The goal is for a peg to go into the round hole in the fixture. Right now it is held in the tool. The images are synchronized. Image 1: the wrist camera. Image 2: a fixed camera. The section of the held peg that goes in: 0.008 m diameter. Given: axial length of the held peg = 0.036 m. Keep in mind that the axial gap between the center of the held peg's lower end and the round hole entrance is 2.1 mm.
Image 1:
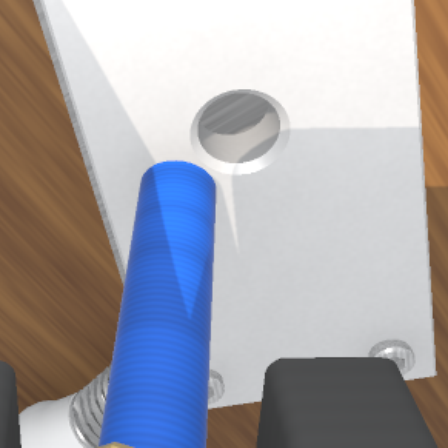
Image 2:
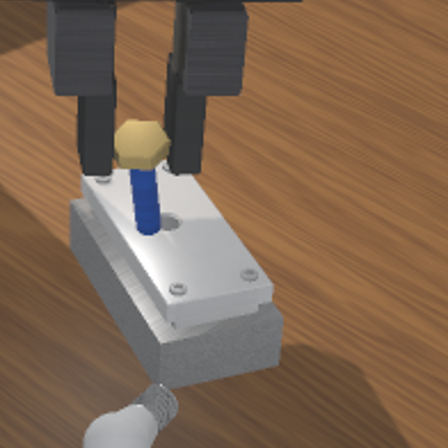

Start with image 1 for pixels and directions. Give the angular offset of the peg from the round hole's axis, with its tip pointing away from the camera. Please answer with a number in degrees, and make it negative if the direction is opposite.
-9
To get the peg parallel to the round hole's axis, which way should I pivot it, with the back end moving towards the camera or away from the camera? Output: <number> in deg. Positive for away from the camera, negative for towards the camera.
-9
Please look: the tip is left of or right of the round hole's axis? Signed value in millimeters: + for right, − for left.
-7
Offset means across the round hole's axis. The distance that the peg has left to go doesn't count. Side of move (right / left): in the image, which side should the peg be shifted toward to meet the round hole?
Right
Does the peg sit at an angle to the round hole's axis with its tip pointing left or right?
Right
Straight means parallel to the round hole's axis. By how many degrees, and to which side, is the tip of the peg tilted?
10° to the right
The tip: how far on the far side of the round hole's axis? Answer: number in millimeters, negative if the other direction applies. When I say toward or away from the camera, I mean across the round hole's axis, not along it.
4
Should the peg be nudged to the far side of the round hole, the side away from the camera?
No
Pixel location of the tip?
(178, 188)
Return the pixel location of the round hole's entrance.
(239, 133)
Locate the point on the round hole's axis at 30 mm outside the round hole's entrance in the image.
(309, 371)
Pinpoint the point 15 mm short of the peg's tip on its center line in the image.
(165, 310)
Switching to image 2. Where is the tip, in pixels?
(148, 226)
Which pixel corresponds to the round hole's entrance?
(166, 221)
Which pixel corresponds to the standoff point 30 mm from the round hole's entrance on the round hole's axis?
(170, 137)
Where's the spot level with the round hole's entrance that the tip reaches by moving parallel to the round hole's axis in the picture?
(148, 232)
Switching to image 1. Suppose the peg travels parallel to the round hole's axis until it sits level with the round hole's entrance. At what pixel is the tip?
(176, 176)
